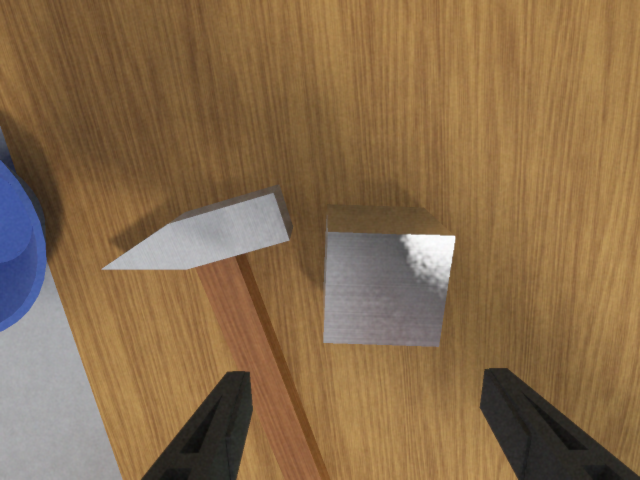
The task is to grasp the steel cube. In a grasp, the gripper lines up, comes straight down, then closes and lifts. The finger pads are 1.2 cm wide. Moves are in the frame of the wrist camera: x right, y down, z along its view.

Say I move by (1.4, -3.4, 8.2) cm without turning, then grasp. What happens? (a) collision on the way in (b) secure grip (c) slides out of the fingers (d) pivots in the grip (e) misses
b

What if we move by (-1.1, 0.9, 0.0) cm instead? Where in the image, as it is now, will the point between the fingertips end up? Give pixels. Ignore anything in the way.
(322, 424)

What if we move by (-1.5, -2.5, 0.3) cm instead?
(307, 292)
